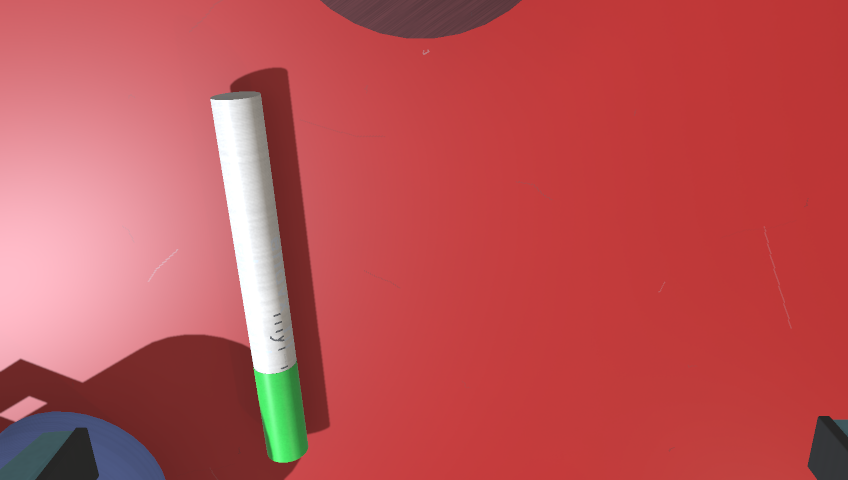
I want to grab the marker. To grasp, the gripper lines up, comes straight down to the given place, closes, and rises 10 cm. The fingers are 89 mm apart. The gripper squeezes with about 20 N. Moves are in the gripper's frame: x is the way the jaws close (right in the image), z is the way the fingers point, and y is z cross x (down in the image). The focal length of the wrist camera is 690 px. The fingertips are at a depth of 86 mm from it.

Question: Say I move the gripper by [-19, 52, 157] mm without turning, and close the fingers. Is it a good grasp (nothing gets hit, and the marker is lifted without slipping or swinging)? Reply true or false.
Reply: false

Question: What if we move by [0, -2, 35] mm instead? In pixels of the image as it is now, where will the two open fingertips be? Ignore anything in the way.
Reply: [185, 307] and [708, 297]

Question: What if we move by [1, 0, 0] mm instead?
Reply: [105, 450] and [822, 440]
